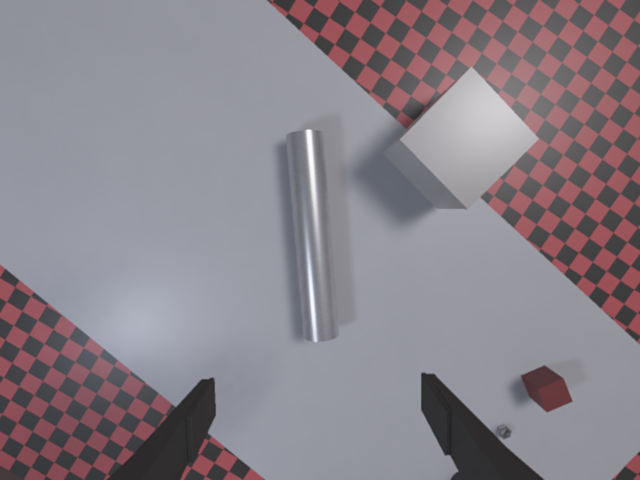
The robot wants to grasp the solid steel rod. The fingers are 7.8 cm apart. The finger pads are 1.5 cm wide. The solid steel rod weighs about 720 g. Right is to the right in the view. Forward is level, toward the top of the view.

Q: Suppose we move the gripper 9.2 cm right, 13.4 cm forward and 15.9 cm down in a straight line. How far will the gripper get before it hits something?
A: About 14.8 cm
